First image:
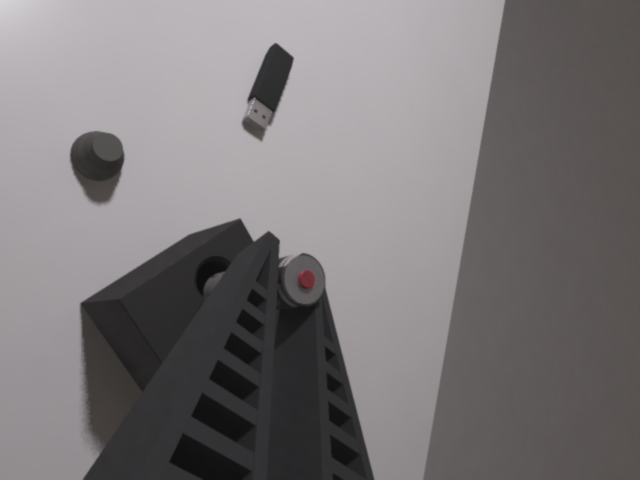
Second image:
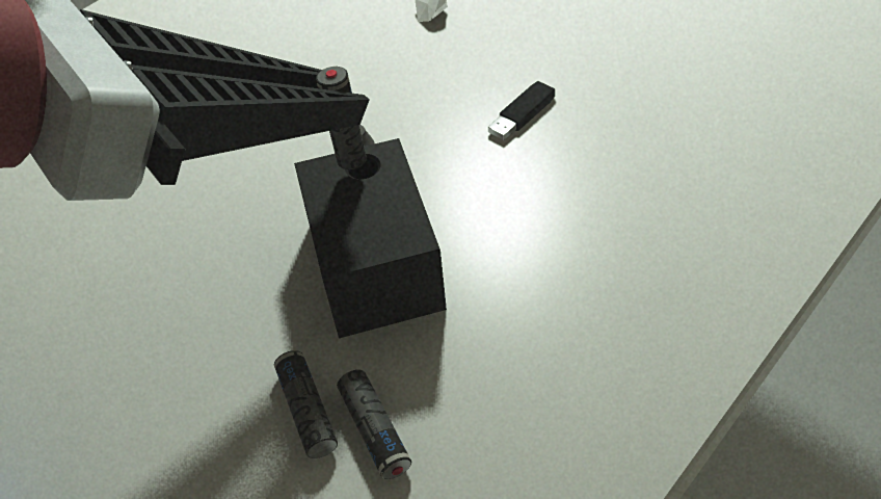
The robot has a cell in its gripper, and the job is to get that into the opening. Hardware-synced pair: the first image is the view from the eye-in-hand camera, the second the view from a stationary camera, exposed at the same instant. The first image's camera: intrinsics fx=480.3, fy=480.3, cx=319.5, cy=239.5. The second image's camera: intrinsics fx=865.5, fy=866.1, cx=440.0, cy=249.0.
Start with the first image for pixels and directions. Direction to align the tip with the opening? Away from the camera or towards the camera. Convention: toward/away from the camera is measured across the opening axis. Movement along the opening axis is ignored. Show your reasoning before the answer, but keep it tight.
The first image: tip at (222, 293), opening at (216, 280)
The second image: tip at (351, 160), opening at (362, 166)
Let g be the gap along the axis, d the offset away from the first image's camera, and s the offset downward in the first image
s ≈ 4.9 mm
In the first image it looks 1.3 mm out along the axis: 0.47 g + 0.88 d - 0.03 s = 1.3
In the second image it looks 3.7 mm out along the axis: 0.72 g - 0.27 d - 0.64 s = 3.7
Solving: g = 8.4 mm, d = -2.9 mm
Answer: away

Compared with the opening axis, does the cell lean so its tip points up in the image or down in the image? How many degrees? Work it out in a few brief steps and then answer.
Tip at (222, 293)
50 mm back along its center line: (305, 279)
If it were straight, that would be at (313, 285)
The difference has a component of 7.1 px up in the image
At about 3.79 px/mm, that's 7.1 / 3.79 = 1.9 mm
Its tail end leans asin(1.9 / 50) = 2° that way, so its tip points down in the image
Answer: 2 degrees down

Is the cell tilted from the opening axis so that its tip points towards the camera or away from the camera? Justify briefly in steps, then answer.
If it were straight, the cell would be seen about 28° from end-on
It's seen about 26° from end-on
Its tail end leans 28 - 26 = 2° towards the camera, so its tip points away from the camera
Answer: away
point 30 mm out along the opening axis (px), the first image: (261, 274)
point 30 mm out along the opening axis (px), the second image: (354, 120)
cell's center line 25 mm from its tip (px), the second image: (342, 119)
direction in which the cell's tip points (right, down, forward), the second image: [0.10, 0.67, 0.73]
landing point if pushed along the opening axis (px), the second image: (354, 172)
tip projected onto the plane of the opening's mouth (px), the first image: (211, 294)

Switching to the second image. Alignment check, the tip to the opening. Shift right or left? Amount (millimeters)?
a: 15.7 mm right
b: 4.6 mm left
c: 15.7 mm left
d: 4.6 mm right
d

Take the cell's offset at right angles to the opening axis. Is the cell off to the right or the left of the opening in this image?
The left
